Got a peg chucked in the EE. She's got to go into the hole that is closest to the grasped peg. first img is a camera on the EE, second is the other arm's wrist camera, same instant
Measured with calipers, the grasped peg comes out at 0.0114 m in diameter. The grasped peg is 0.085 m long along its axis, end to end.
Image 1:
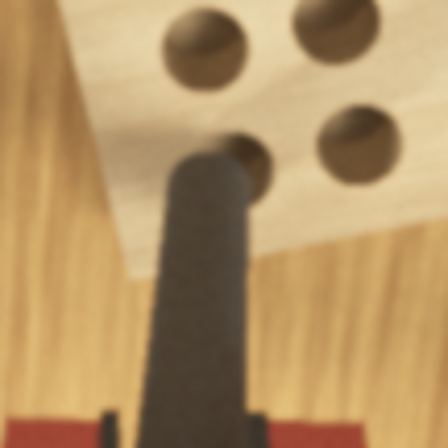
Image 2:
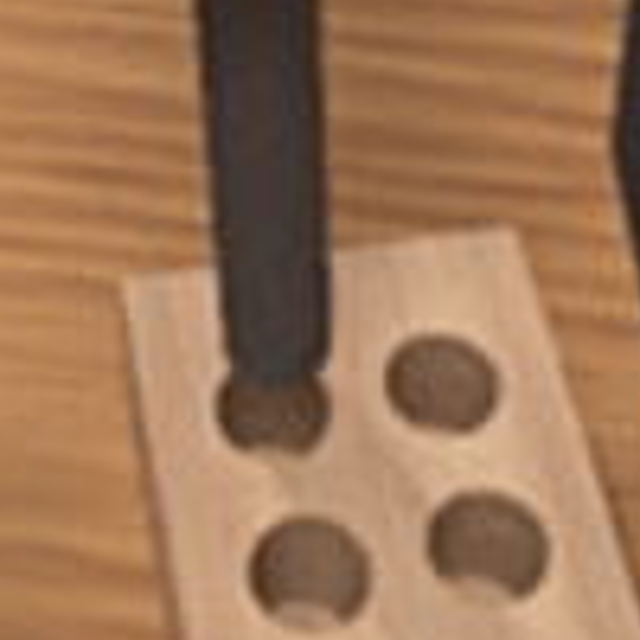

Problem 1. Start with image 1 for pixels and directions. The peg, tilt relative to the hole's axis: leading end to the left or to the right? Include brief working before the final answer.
Leading end at [208, 189]
50 mm back along its center line: [194, 388]
If it were straight, that would be at [213, 361]
The difference has a component of 20.8 px to the left
At about 9.47 px/mm, that's 20.8 / 9.47 = 2.2 mm
Its back end leans asin(2.2 / 50) = 3° that way, so its leading end points to the right
Answer: right
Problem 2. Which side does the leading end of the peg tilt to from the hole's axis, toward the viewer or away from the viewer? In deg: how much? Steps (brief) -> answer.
If it were straight, the peg would be seen about 21° from end-on
It's seen about 25° from end-on
Its back end leans 25 - 21 = 4° away from the viewer, so its leading end points toward the viewer
Answer: toward, 4°
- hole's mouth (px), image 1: [232, 171]
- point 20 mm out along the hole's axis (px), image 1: [236, 227]
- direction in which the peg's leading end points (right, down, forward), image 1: [0.08, -0.45, 0.89]
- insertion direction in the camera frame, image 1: [0.04, -0.39, 0.92]
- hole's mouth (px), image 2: [272, 408]
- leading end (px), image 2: [277, 339]
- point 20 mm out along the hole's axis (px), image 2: [278, 298]
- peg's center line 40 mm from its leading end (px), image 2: [261, 78]
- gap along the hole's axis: 7.4 mm
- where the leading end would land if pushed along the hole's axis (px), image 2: [275, 379]
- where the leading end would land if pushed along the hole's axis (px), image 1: [207, 170]
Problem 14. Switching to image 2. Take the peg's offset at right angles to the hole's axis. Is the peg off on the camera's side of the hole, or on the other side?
the other side
